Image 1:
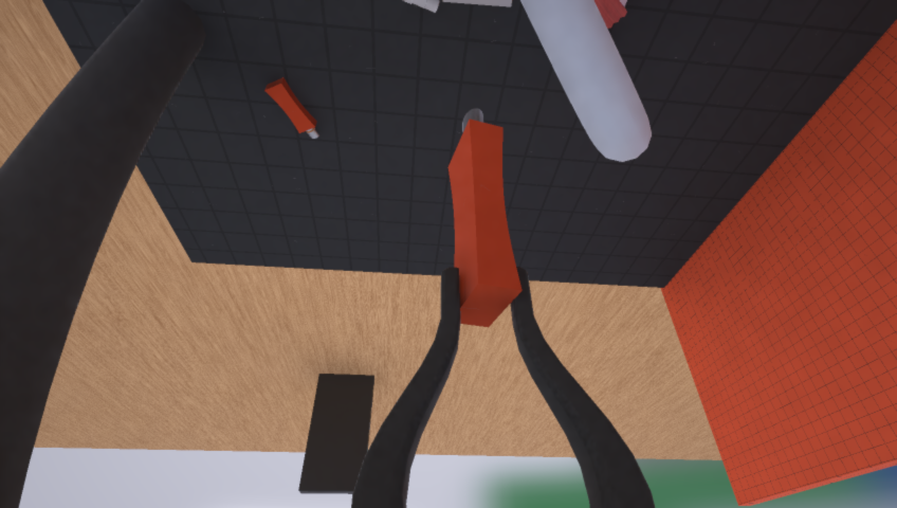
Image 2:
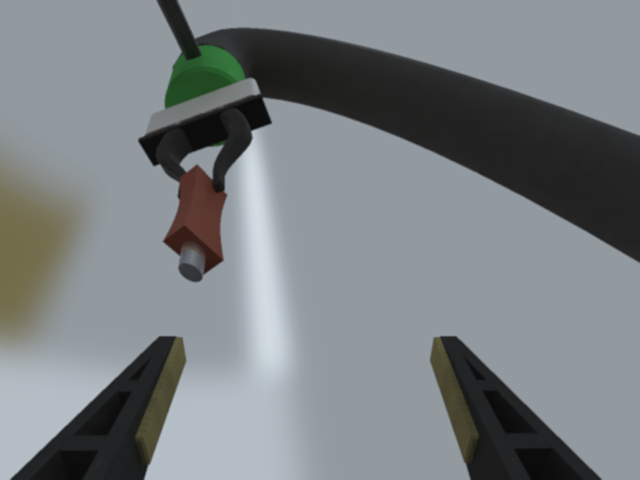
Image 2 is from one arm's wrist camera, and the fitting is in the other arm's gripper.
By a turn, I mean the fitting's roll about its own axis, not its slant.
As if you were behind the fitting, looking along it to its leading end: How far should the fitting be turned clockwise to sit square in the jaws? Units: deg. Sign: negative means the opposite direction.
-18
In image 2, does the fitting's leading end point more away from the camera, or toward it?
Toward
